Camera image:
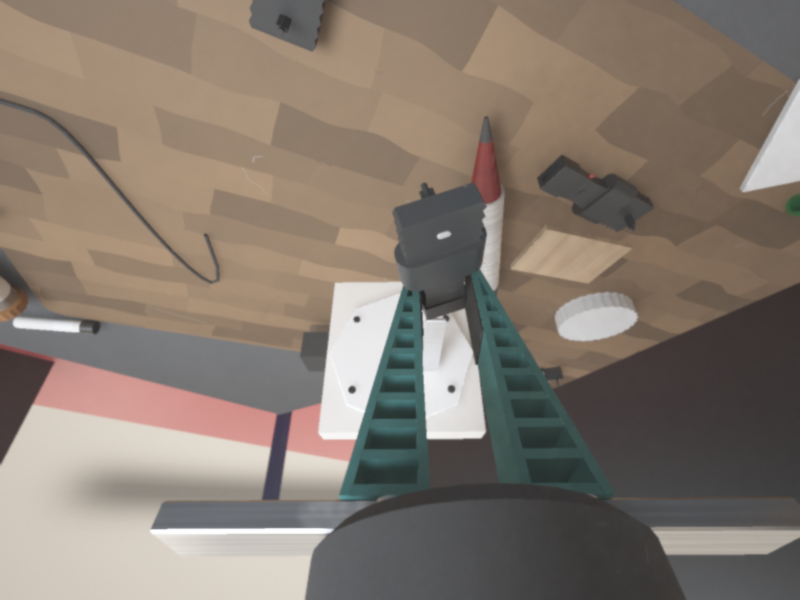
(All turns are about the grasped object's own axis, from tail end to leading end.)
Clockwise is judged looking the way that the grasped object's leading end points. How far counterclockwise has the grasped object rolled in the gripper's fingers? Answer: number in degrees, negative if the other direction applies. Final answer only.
16.6
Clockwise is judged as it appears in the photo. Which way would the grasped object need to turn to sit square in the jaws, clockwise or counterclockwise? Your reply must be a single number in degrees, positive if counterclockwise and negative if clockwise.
-16.6
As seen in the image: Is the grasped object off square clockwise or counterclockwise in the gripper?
counterclockwise
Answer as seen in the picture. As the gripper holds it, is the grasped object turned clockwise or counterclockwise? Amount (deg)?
counterclockwise, 16.6°
